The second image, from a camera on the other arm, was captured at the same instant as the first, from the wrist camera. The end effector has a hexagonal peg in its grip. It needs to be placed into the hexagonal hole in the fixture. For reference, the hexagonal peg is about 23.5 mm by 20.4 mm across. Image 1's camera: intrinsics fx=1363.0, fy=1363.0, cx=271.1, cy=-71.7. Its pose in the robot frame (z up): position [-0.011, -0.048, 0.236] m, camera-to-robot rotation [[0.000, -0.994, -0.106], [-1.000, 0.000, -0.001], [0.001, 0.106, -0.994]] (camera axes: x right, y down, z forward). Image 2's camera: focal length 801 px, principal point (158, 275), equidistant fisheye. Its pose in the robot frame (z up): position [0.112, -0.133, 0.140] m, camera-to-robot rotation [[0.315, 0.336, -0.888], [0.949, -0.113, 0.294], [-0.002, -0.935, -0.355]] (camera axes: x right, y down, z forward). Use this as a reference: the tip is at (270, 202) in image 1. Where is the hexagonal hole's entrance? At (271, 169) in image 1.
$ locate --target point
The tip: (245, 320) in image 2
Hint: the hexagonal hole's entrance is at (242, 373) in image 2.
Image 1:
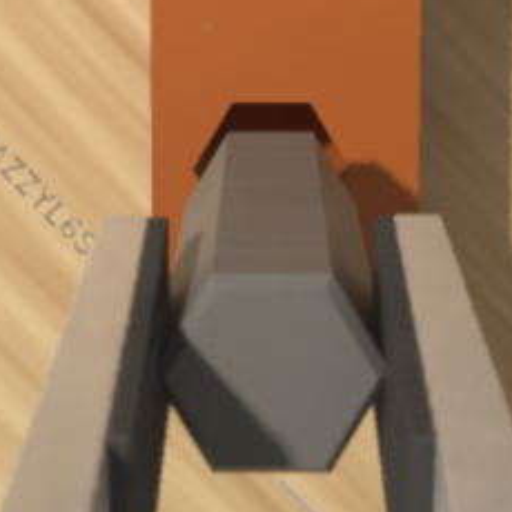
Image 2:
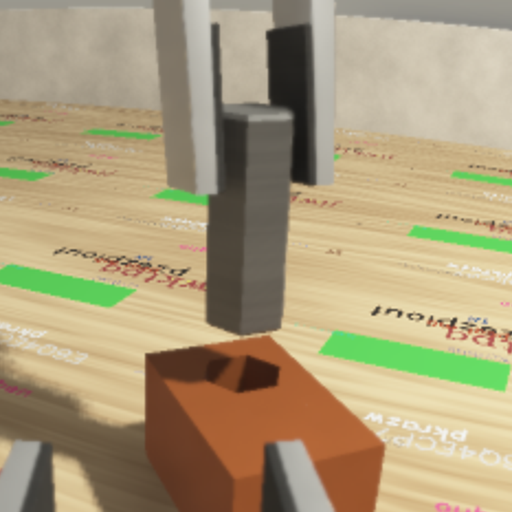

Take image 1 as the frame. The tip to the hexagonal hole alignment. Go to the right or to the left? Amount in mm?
0 mm
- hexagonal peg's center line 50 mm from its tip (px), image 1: (271, 348)
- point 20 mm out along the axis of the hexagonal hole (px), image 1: (271, 210)
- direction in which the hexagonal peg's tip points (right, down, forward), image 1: [0.00, -0.10, 0.99]
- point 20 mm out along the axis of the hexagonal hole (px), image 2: (245, 307)
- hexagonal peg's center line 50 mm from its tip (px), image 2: (251, 138)
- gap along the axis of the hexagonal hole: 16 mm
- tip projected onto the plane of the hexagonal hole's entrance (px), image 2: (242, 373)
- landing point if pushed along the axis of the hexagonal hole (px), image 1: (270, 169)
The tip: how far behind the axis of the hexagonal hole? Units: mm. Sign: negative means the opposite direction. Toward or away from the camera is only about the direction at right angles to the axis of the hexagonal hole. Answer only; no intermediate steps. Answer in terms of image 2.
0
